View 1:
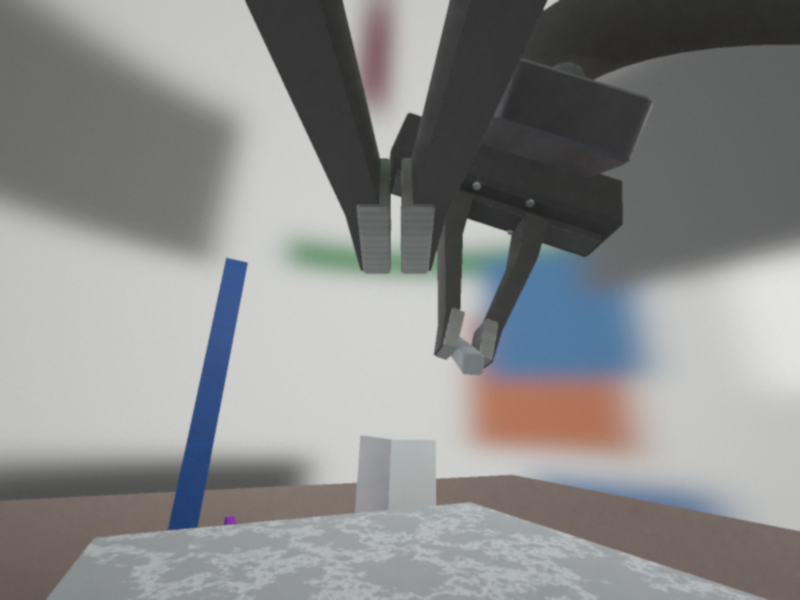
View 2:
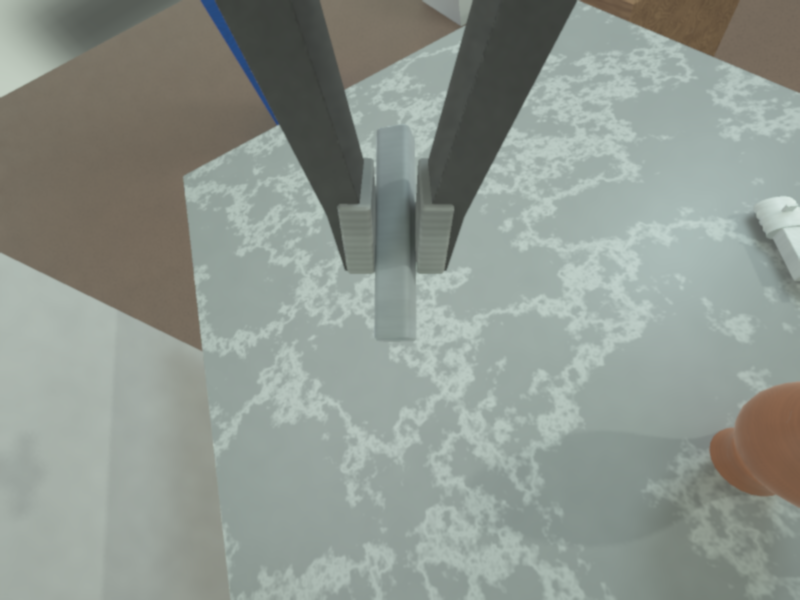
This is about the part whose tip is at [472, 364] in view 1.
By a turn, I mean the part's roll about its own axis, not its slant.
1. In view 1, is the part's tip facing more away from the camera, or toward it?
toward

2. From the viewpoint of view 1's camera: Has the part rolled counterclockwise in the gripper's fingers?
yes

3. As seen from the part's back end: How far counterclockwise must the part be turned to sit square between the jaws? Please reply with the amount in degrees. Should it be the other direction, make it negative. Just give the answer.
16
